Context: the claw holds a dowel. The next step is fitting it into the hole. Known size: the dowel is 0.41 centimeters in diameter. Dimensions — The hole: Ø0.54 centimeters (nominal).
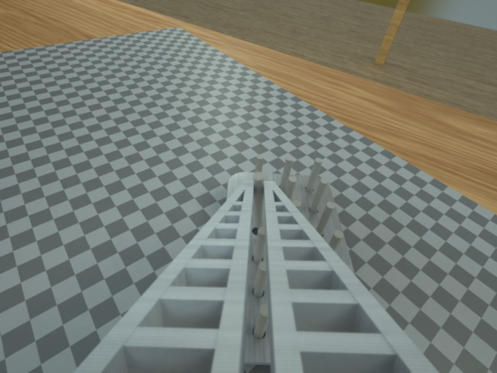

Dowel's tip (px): [258, 224]
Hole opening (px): [257, 231]
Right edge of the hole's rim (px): [262, 232]
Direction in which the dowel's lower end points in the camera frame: [0.03, 0.56, 0.83]
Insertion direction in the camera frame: [-0.07, 0.70, 0.71]
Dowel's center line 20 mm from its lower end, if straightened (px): [262, 197]
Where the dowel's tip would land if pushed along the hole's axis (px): [257, 232]
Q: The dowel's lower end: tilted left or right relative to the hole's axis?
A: Right
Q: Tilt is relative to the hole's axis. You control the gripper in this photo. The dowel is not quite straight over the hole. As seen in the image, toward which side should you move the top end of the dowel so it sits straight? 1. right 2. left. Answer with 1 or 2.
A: 1
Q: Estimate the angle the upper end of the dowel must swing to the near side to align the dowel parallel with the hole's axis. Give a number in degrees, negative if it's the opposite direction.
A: -11
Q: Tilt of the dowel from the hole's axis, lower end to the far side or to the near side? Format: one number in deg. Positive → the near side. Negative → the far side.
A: -11
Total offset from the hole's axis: 0.9 mm
